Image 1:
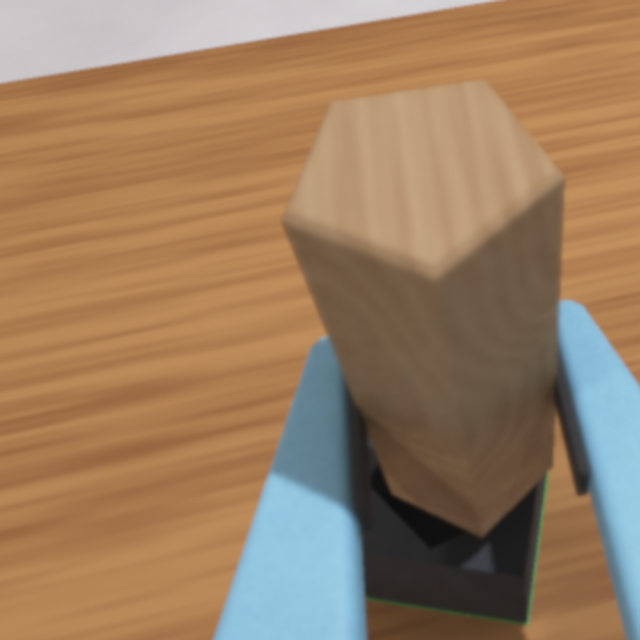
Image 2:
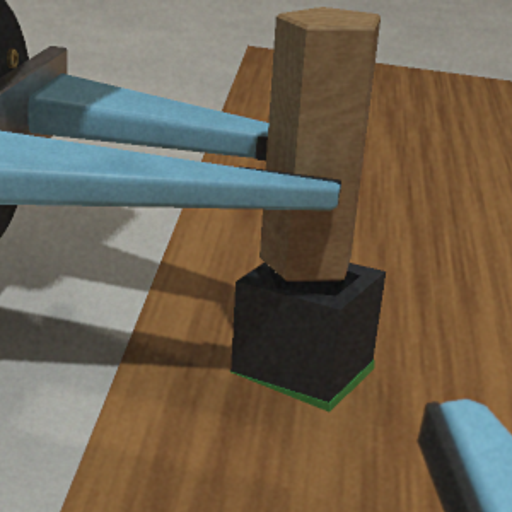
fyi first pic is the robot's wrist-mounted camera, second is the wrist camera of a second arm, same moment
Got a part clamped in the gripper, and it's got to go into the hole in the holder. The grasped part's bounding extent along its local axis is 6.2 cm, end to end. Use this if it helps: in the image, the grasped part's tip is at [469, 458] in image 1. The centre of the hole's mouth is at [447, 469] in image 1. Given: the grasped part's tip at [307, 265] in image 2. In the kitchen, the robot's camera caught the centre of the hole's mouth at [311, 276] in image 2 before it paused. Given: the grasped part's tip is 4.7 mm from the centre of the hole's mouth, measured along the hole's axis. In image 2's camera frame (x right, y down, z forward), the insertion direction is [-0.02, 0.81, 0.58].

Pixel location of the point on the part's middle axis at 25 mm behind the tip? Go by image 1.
[455, 375]

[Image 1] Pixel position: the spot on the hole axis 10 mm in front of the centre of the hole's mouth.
[441, 441]

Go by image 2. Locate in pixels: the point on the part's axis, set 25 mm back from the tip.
[316, 173]

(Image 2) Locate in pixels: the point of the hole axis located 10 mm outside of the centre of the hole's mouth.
[315, 241]

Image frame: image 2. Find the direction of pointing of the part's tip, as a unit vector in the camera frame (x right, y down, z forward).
[-0.02, 0.81, 0.58]

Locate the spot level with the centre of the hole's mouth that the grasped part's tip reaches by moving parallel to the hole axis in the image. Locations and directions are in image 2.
[306, 281]

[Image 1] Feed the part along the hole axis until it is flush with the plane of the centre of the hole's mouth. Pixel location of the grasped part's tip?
[471, 470]

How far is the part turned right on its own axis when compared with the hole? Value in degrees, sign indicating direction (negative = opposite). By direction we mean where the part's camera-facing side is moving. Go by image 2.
18

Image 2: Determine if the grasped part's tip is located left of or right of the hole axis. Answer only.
Left

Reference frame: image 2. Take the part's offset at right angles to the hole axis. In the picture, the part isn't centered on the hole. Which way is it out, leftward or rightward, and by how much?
Leftward, 1.4 mm

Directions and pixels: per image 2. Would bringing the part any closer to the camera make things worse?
Yes

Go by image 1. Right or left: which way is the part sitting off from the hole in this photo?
right

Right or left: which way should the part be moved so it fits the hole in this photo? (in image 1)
left
